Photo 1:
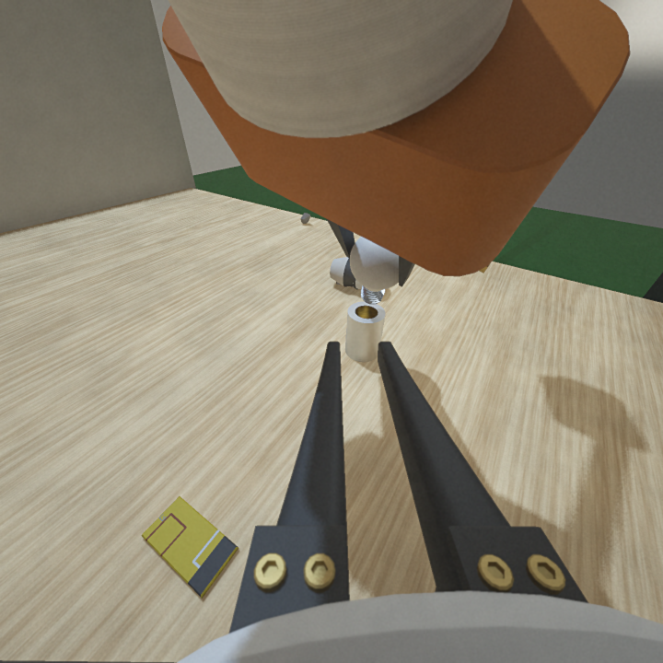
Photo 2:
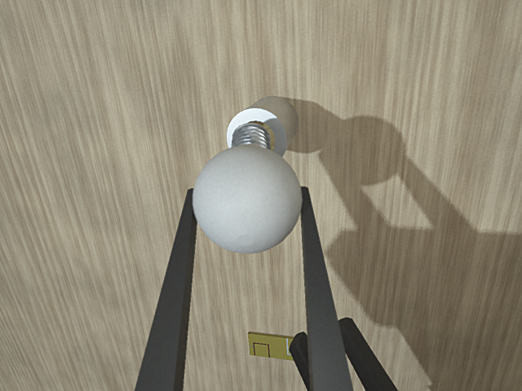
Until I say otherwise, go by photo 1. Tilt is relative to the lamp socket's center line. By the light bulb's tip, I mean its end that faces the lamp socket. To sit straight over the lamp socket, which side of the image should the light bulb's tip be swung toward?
Right
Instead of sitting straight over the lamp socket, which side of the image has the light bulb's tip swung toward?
Left
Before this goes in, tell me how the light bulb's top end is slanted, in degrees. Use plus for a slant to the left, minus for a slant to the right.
-3°
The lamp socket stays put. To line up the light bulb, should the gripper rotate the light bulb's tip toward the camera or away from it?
Rotate the tip 22° toward the camera.
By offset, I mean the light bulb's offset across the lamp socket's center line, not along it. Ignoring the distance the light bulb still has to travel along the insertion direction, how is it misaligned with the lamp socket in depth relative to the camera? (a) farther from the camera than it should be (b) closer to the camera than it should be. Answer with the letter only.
a
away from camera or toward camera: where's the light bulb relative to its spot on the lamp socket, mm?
away from camera, 3 mm
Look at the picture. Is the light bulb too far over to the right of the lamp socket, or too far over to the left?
right
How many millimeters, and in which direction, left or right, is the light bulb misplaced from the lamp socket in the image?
3 mm, right
